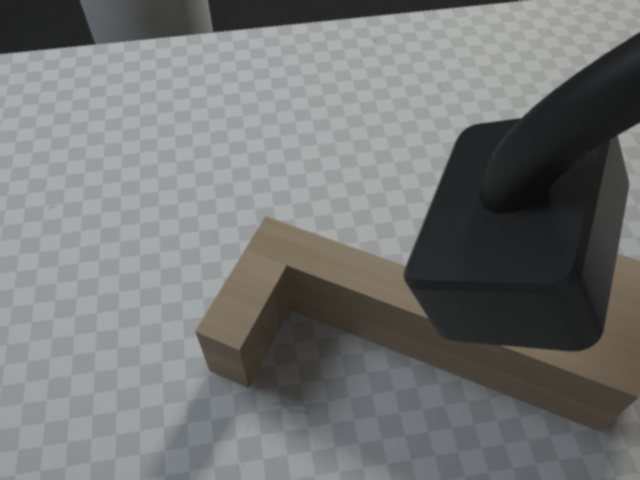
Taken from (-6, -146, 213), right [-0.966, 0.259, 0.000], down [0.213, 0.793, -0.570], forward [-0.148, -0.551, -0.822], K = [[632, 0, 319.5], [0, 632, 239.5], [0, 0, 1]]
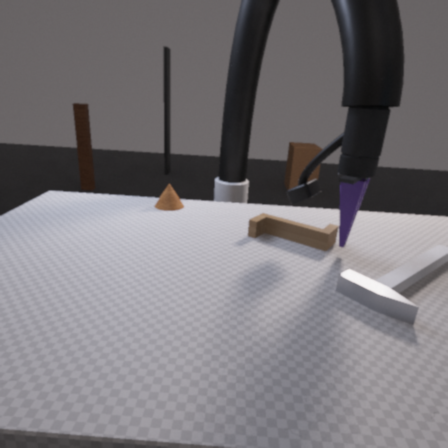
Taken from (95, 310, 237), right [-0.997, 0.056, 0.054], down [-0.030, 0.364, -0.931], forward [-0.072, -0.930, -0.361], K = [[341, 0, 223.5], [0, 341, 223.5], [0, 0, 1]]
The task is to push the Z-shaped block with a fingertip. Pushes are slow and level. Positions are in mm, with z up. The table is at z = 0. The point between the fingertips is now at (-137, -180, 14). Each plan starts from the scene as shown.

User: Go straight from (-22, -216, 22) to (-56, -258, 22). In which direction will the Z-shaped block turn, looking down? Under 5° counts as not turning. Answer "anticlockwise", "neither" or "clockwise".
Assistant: clockwise

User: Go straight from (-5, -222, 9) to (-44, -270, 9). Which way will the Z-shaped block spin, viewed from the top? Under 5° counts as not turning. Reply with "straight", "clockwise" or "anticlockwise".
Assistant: clockwise

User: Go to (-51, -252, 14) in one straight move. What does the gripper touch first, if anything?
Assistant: The Z-shaped block

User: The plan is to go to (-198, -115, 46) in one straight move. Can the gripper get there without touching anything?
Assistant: Yes

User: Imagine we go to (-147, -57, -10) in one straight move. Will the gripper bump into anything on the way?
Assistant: Yes.

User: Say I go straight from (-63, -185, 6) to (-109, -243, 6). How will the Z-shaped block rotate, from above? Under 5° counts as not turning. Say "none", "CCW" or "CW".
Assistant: CCW

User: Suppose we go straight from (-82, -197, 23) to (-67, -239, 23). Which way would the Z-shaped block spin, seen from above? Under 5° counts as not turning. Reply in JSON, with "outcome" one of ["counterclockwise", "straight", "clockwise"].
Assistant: {"outcome": "counterclockwise"}

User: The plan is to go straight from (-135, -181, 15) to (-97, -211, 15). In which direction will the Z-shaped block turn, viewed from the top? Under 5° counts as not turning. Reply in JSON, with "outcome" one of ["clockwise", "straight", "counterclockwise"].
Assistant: {"outcome": "straight"}

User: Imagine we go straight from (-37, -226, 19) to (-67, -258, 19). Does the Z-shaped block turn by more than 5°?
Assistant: Yes

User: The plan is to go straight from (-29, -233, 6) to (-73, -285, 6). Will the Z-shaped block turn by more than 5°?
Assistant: Yes.

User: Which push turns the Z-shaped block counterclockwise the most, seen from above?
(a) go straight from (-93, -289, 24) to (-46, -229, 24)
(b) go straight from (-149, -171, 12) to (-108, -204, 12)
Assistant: (a)

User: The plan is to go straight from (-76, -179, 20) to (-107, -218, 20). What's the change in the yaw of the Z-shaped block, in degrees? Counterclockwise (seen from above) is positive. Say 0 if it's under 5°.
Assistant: 17
